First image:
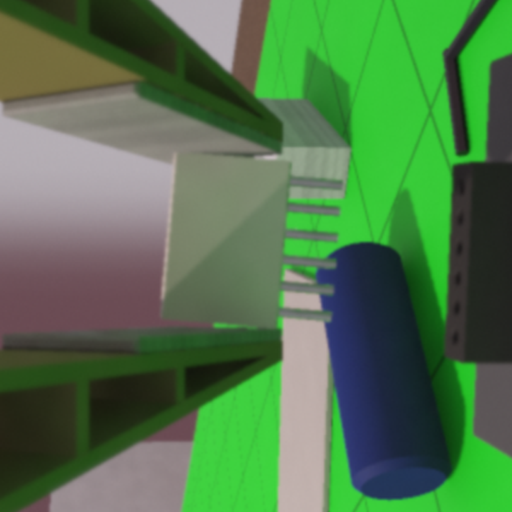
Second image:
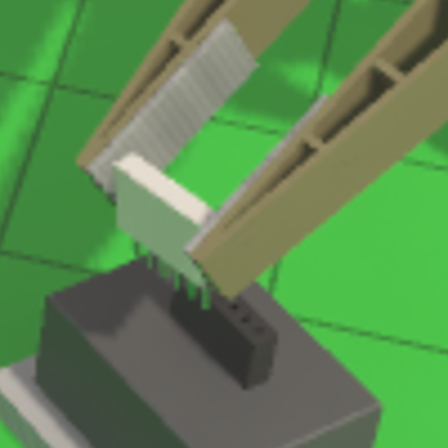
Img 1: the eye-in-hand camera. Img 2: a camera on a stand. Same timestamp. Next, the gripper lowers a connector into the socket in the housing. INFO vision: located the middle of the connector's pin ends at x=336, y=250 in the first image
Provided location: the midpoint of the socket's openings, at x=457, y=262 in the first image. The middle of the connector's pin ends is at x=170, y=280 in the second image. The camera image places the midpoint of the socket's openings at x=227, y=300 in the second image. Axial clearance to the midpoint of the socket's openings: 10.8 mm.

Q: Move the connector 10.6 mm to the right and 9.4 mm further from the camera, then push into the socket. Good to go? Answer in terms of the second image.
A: Not yet. Tilt the connector's rear end 8.9 degrees to the right and 3.0 degrees further from the camera, pivoting on its leading end. Twist it 6.1 degrees clockwise, as seen from its rear end. Then make that move, and push it straight in.
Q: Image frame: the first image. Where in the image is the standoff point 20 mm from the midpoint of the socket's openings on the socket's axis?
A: x=291, y=261
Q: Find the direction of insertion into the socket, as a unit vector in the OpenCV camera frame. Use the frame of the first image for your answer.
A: [0.99, 0.00, 0.10]
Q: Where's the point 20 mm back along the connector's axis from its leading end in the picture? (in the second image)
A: x=166, y=198
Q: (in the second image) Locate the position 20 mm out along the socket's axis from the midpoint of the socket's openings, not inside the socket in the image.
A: x=243, y=218
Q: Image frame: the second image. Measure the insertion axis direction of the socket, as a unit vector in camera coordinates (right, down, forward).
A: [-0.06, 0.77, 0.64]
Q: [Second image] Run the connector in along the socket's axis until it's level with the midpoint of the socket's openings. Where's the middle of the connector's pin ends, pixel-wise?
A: x=163, y=324
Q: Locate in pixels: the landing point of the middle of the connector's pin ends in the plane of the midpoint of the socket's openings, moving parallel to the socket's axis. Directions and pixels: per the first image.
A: x=414, y=251
